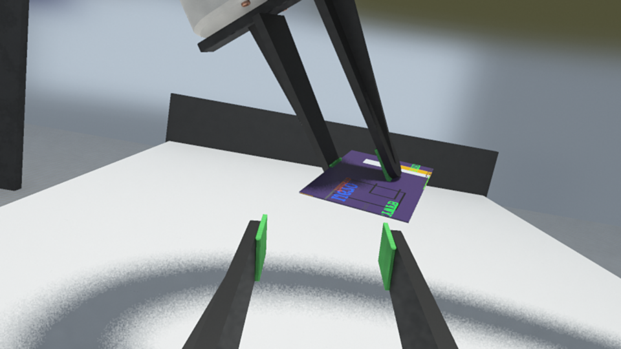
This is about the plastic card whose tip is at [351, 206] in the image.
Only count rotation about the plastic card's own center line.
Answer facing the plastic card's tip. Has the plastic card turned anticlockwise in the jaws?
No

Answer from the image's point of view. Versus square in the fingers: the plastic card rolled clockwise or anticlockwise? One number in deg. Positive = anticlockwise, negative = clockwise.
-32

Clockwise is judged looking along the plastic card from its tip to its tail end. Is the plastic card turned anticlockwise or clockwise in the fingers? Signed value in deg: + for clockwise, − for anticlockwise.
32

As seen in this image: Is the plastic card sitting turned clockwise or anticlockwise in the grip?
Clockwise
